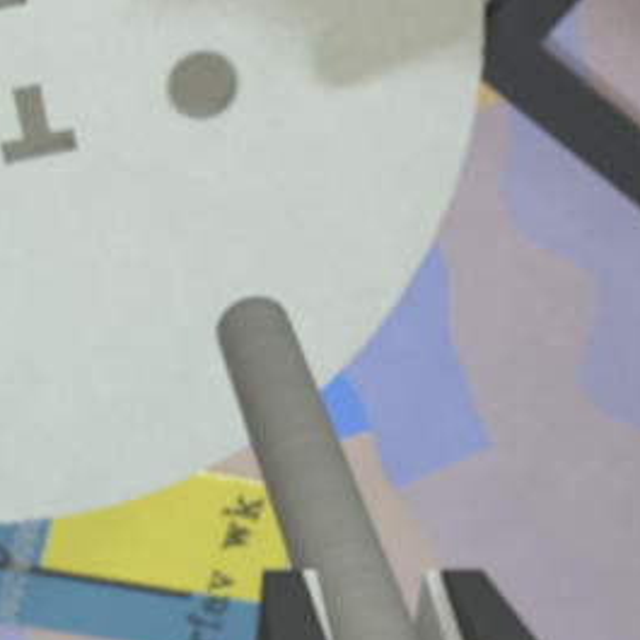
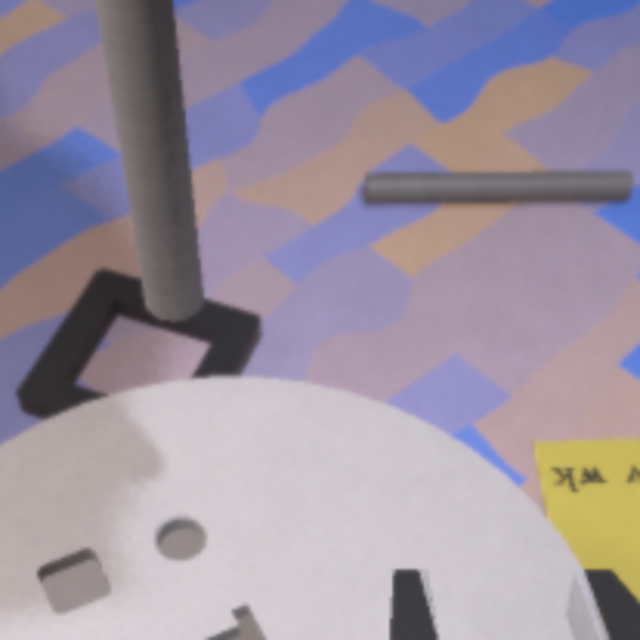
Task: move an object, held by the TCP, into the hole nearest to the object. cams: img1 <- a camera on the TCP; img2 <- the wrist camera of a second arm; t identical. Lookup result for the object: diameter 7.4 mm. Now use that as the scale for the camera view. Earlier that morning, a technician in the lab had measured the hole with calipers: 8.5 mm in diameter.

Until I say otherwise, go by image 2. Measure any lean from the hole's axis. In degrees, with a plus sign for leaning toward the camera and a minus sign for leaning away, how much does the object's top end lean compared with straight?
-3°
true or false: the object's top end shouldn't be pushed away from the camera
true
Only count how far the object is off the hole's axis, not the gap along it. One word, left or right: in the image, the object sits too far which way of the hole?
right
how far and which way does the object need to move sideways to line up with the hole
4.0 mm left
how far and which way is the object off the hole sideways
4.0 mm right
